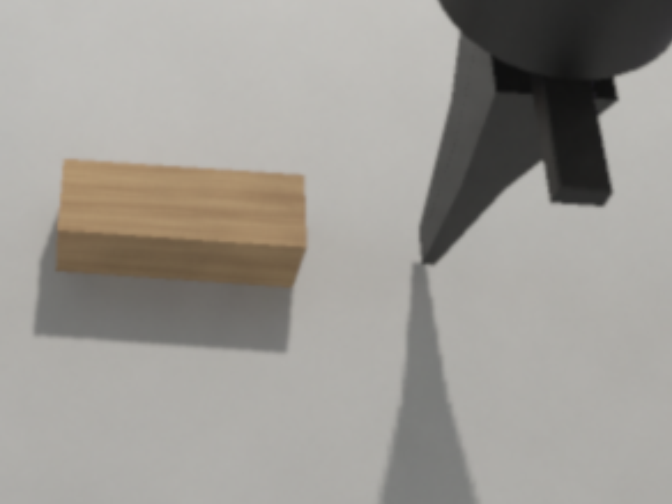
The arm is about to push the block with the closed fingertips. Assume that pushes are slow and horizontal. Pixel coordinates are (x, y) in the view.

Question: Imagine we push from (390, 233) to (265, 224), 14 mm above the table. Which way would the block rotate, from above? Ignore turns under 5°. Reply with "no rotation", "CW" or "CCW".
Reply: no rotation
